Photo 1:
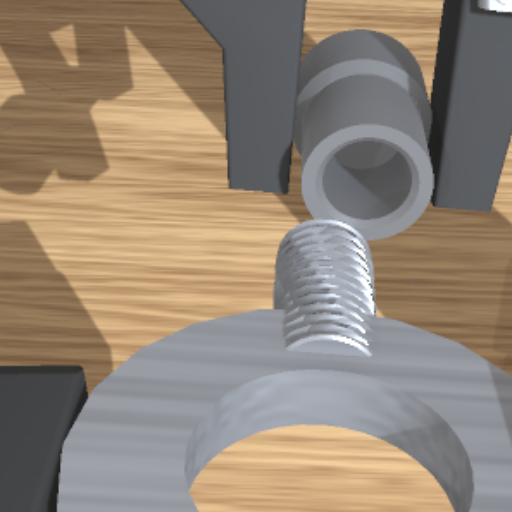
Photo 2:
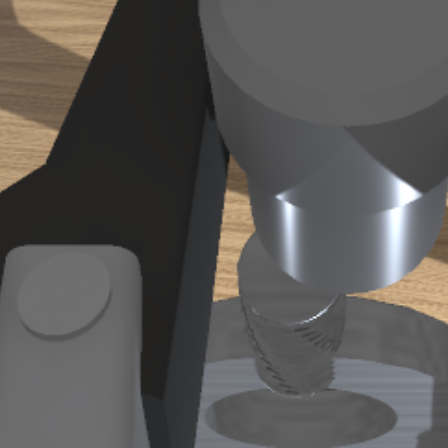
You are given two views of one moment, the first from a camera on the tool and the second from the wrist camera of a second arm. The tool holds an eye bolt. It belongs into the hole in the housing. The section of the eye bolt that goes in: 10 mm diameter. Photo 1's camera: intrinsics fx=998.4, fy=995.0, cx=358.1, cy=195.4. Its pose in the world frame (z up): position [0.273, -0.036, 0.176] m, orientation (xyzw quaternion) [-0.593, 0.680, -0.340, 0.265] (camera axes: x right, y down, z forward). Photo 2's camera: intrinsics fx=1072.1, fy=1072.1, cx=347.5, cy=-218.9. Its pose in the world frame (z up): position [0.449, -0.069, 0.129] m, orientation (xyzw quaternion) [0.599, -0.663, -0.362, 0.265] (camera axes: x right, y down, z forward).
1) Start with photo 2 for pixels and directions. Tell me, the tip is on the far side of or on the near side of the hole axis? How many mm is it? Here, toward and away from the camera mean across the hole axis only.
Far side, 1.0 mm
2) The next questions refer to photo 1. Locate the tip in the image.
x=323, y=256
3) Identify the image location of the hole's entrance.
x=367, y=184
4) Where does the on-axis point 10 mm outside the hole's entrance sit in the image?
x=371, y=228
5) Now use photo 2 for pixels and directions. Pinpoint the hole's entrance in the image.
x=348, y=193
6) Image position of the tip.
x=290, y=266
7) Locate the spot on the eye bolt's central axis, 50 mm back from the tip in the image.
x=305, y=437
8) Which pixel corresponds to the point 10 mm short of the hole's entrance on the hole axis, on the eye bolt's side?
x=348, y=247
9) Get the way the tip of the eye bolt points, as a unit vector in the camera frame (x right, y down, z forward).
[0.00, -0.73, -0.69]
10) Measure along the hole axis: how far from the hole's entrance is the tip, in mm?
15.5 mm
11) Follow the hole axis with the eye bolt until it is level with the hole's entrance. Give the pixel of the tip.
x=283, y=185
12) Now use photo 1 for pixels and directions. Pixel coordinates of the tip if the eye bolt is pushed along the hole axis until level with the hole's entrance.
x=323, y=185
